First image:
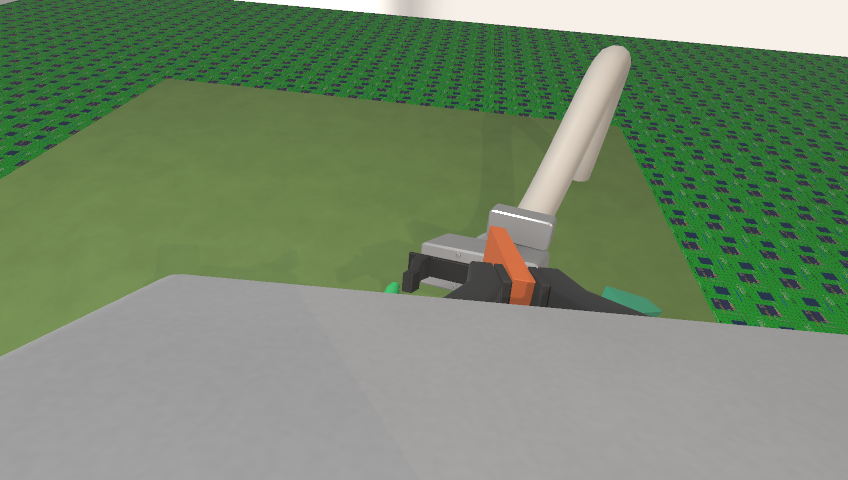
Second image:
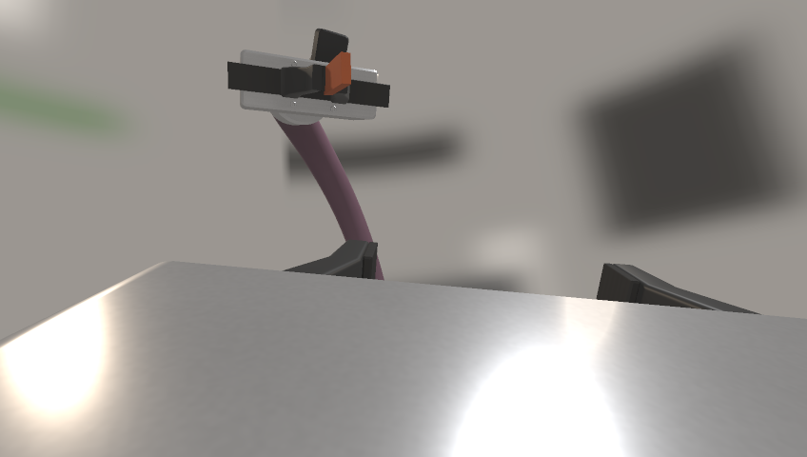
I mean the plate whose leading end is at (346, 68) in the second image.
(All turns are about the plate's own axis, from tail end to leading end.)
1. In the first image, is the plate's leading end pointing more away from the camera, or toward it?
Away
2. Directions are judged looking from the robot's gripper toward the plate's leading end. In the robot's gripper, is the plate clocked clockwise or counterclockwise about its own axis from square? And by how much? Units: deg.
3.7° clockwise
